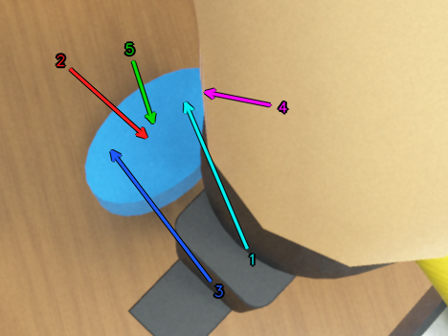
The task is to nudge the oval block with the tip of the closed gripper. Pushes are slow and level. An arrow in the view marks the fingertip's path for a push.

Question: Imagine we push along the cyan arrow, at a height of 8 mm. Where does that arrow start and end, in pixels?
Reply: From [246, 247] to [185, 103]

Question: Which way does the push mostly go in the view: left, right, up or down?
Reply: up

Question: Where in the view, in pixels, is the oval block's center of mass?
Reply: [160, 144]

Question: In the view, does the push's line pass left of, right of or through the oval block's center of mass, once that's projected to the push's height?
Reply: Right of it

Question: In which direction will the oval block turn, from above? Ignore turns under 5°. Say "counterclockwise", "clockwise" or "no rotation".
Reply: counterclockwise
